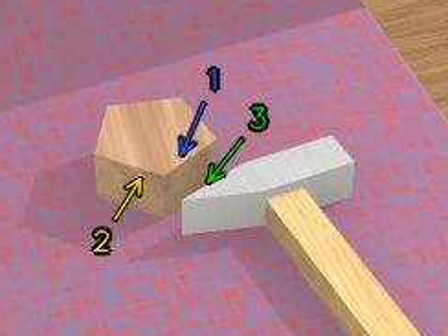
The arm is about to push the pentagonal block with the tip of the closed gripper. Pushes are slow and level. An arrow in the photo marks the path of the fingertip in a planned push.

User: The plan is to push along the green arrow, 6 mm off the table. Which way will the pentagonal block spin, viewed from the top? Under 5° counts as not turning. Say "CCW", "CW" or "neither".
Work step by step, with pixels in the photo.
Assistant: The push goes from (242, 139) to (208, 181).
In the photo, it goes mostly down.
The center of mass is at (153, 155). Projected to the push's height, it's at (153, 167).
The push's line passes right of the center of mass.
Pushing down, right of the center of mass, turns it clockwise.
Answer: CW
